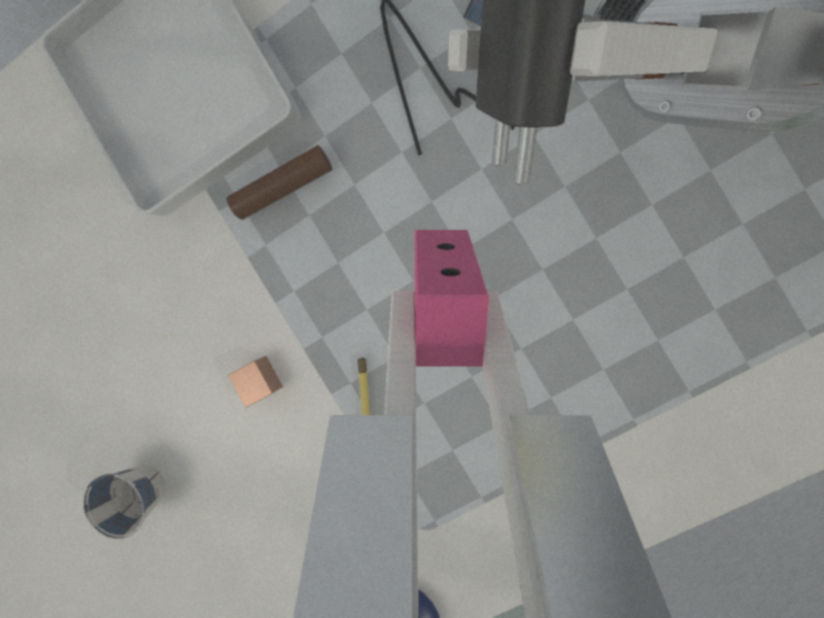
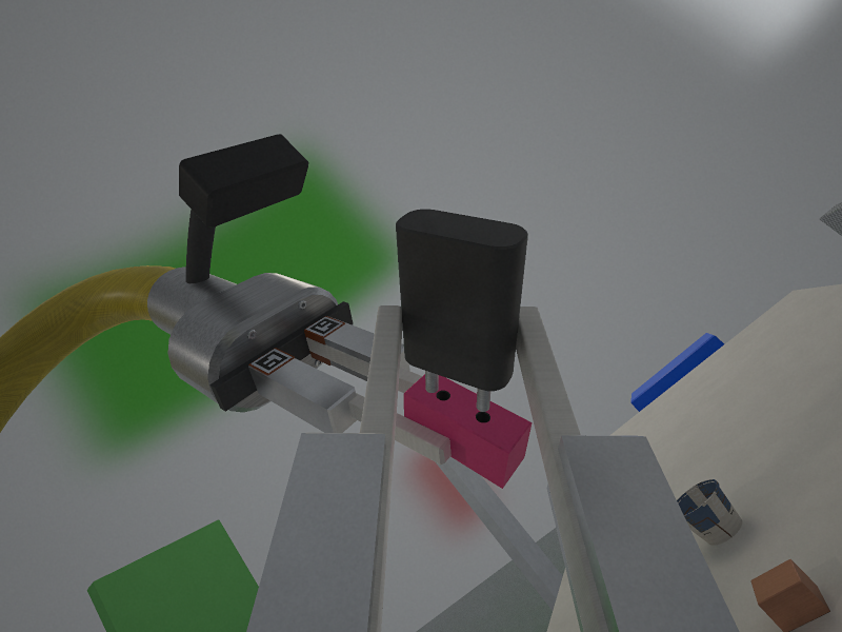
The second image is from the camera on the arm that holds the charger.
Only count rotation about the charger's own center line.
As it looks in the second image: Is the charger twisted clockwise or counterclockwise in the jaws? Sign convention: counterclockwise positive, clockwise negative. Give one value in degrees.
-28

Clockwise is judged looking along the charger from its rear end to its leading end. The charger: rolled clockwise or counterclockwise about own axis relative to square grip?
clockwise
